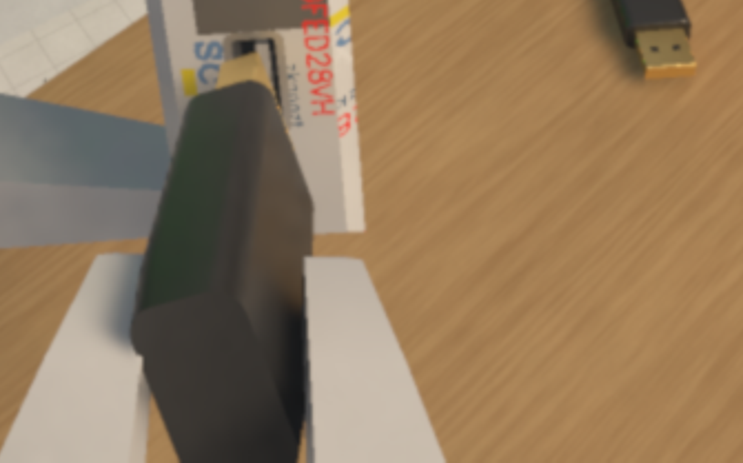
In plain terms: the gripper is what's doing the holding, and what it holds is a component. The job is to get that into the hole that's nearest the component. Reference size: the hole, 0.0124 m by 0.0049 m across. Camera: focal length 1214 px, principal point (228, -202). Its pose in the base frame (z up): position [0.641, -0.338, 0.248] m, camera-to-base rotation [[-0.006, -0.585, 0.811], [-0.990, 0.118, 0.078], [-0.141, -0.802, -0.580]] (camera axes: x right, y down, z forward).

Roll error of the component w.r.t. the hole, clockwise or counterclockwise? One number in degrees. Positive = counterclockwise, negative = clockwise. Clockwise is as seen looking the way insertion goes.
15

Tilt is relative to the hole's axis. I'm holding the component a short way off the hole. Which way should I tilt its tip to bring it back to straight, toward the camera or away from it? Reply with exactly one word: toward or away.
toward

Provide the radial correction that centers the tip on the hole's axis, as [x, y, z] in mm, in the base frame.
[0.0, 0.0, 0.1]

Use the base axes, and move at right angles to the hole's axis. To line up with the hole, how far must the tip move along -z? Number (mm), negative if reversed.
-0.1

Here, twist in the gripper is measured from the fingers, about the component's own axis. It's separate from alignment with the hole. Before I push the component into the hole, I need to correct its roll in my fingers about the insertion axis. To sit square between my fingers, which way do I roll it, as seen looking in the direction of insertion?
Clockwise

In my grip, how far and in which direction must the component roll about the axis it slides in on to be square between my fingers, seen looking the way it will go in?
20° clockwise

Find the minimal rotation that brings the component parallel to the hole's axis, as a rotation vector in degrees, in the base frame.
[0, -15, 2]

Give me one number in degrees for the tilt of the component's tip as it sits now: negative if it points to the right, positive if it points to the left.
-4°

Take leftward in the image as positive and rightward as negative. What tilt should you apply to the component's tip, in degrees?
4°

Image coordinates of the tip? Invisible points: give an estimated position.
(257, 106)

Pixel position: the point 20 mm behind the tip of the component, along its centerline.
(243, 200)

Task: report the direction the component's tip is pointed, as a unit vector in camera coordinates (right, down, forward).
[0.09, -0.19, 0.98]

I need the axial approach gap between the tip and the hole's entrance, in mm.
3.7

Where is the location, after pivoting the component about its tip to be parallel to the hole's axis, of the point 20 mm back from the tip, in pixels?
(257, 245)
